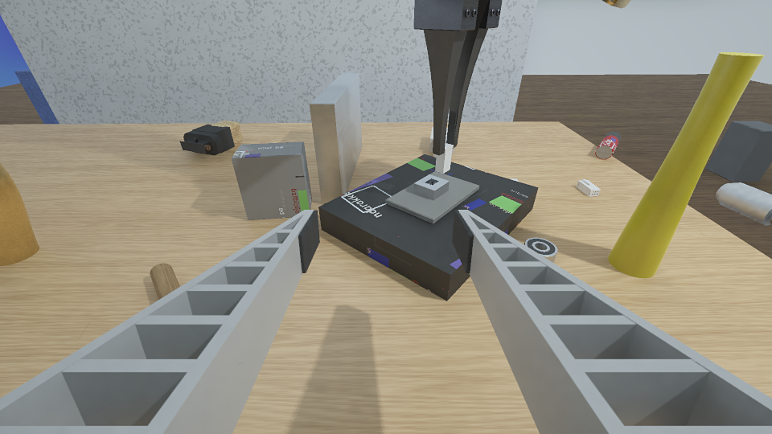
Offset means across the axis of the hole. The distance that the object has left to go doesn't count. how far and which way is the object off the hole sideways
7.7 mm right

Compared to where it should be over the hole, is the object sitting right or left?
right
